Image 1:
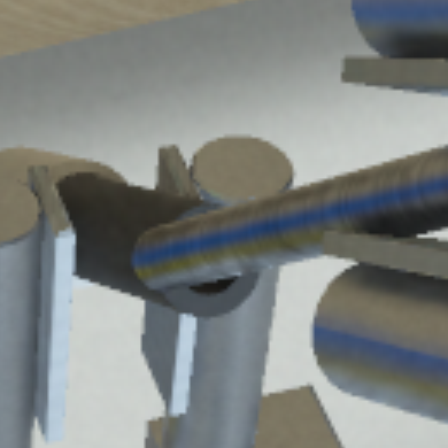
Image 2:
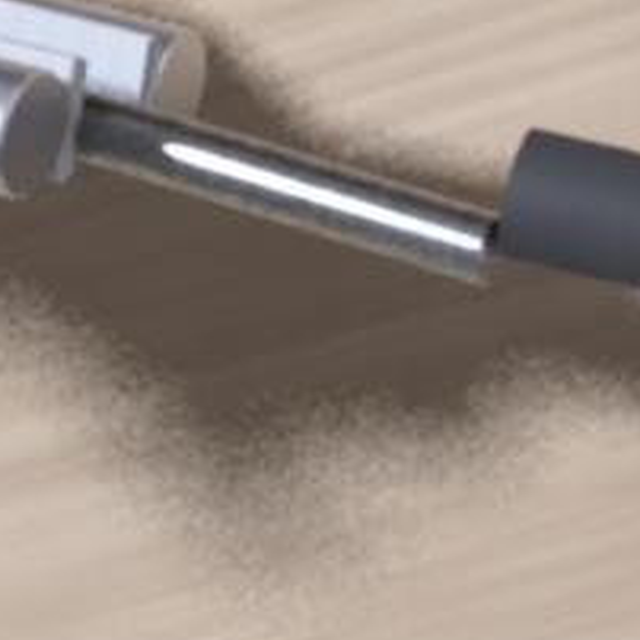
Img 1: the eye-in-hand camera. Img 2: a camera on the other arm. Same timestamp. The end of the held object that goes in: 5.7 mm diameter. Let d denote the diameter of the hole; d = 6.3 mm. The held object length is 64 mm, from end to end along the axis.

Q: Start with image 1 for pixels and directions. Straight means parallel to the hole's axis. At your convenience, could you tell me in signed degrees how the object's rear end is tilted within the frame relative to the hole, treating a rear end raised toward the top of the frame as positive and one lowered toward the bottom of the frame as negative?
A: +13°

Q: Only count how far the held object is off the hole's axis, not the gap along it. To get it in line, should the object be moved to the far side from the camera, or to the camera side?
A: To the far side from the camera, 4.9 mm.

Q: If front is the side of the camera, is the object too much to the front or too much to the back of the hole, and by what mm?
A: Too much to the front, 4.9 mm.

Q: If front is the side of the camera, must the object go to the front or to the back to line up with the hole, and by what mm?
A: To the back, 4.9 mm.
